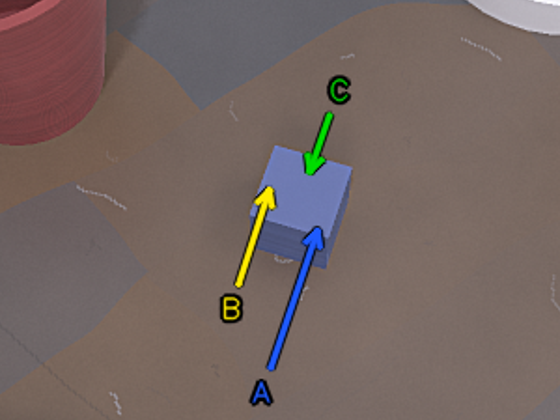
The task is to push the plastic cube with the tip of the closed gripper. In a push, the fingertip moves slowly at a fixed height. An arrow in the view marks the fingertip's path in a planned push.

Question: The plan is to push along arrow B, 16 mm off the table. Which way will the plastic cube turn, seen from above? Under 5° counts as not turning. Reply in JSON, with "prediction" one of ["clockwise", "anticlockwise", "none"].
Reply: {"prediction": "clockwise"}

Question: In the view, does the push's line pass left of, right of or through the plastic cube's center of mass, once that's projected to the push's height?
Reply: Left of it

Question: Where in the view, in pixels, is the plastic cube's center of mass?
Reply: [300, 208]

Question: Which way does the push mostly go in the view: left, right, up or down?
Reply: up

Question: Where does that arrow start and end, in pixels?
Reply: From [238, 284] to [269, 190]
